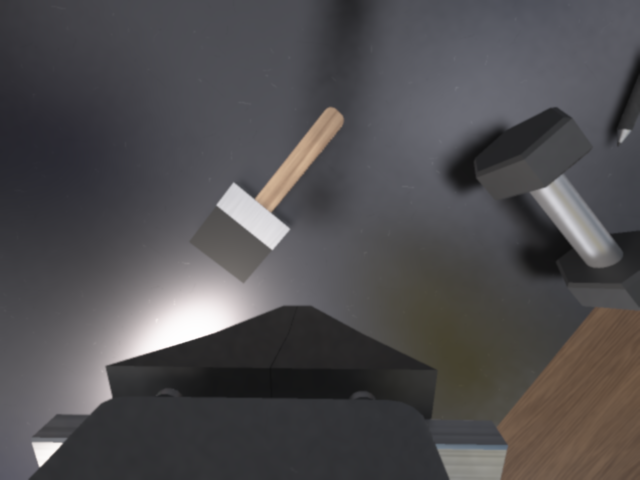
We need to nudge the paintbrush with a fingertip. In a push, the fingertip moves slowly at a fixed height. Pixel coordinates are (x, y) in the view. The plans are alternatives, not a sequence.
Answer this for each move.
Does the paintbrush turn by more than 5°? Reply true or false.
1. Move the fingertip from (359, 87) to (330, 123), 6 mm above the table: false
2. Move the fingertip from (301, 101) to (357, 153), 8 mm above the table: true
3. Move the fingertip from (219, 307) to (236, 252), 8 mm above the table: false
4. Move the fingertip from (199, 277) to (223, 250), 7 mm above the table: false
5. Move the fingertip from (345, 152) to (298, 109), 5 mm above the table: true
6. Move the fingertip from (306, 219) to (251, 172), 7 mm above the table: true
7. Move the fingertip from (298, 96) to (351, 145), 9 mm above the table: true
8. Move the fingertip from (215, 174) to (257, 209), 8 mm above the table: false
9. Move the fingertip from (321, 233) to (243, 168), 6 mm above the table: true
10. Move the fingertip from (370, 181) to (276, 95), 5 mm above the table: true
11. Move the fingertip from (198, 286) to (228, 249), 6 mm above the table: false
